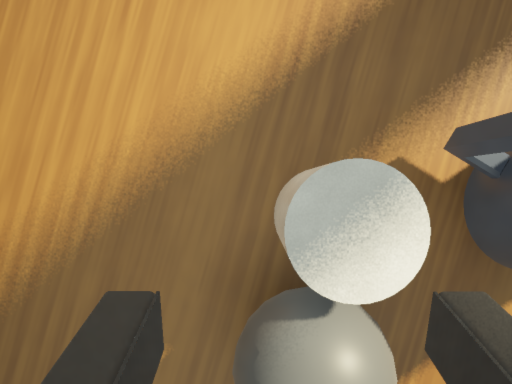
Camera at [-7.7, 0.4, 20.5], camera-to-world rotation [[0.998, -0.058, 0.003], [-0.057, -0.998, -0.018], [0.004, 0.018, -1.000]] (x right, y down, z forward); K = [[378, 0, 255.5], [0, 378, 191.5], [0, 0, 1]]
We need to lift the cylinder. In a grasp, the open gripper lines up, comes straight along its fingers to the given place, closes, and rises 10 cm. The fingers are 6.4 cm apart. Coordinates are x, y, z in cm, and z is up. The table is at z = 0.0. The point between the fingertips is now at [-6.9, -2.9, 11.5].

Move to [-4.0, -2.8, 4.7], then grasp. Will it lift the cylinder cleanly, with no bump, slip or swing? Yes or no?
Yes

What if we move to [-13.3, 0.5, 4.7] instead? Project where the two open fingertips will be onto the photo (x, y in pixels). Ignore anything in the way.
[43, 191] and [196, 192]

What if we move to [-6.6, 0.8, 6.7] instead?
[196, 173] and [372, 174]
